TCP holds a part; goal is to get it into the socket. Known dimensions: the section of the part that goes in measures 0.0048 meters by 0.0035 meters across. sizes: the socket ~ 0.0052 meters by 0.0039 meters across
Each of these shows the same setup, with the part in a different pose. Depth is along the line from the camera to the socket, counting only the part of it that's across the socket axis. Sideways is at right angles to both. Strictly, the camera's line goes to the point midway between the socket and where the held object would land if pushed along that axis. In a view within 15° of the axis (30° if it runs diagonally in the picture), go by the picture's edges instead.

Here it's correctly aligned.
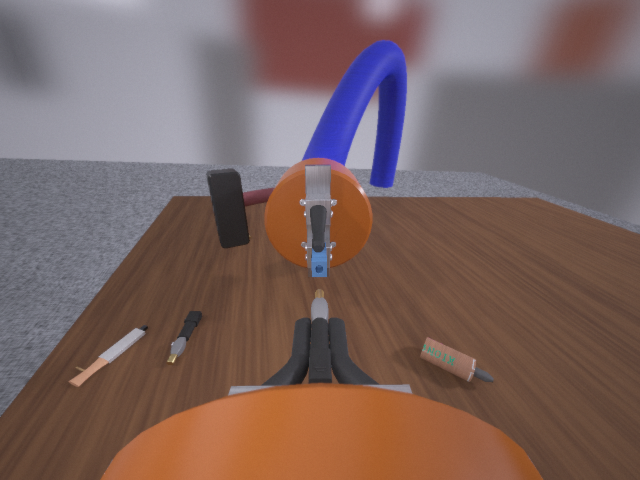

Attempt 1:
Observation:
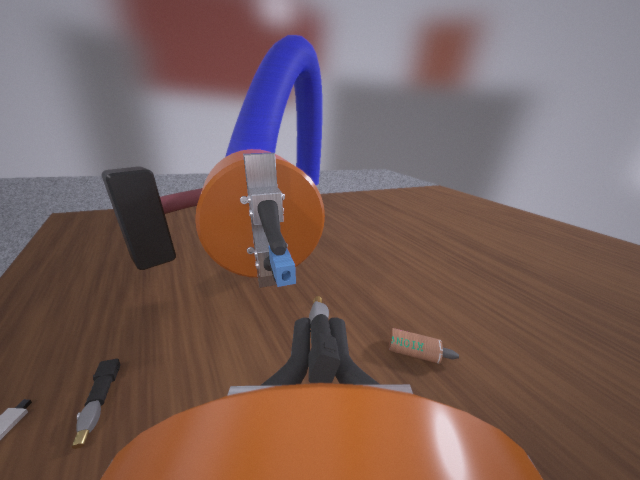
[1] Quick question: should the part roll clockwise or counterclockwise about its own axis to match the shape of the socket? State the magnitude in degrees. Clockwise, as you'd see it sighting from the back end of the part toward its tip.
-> Counterclockwise, 23°

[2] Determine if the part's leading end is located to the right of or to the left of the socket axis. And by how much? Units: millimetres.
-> Right, 7.9 mm

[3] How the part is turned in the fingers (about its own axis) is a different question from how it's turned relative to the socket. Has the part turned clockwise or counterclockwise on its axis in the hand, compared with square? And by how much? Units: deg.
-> Clockwise, 21°
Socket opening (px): (286, 275)
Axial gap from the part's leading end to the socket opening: 0.8 mm

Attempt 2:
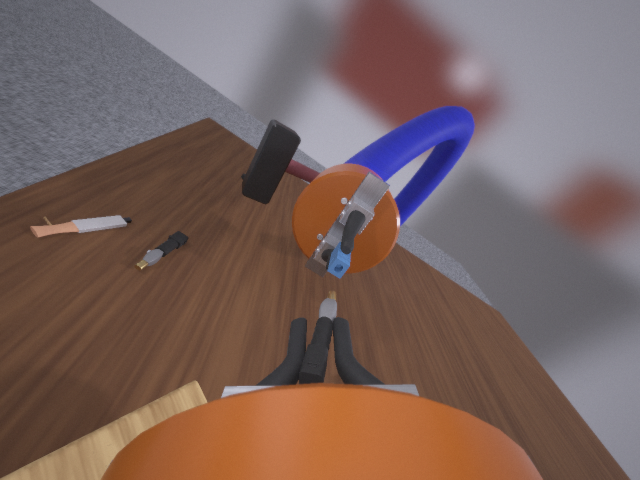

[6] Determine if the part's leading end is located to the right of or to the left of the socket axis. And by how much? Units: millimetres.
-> Left, 1.0 mm
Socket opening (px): (338, 268)
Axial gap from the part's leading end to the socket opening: 21.6 mm

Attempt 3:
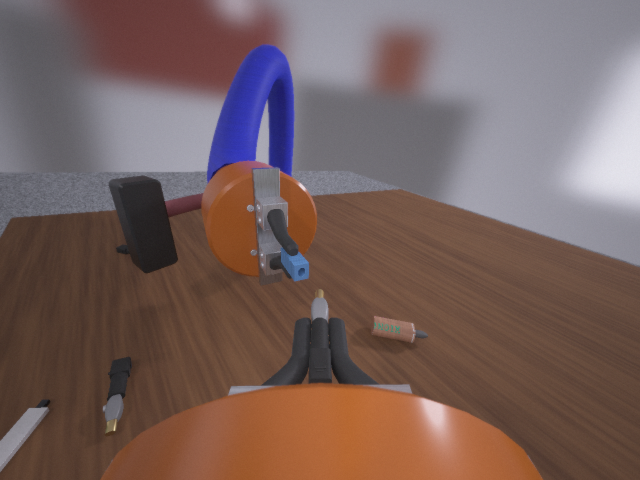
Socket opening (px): (301, 272)
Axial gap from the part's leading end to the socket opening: 22.0 mm
